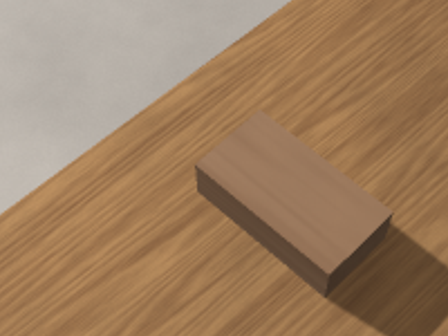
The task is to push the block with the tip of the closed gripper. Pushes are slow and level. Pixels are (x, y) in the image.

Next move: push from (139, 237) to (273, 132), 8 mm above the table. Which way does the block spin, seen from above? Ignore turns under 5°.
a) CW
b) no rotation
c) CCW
a
